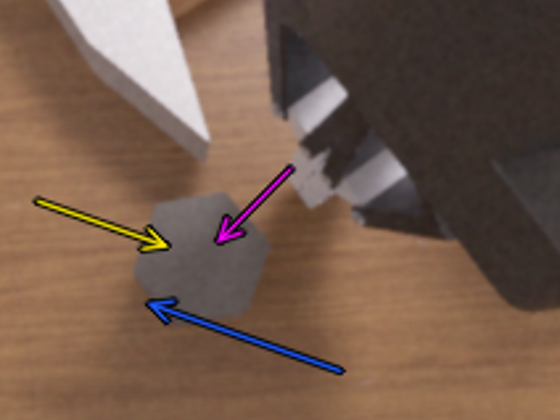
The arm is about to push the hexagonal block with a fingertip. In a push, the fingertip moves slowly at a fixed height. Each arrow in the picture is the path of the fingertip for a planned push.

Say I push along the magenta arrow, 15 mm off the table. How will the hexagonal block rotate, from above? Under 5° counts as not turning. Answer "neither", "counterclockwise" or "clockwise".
neither
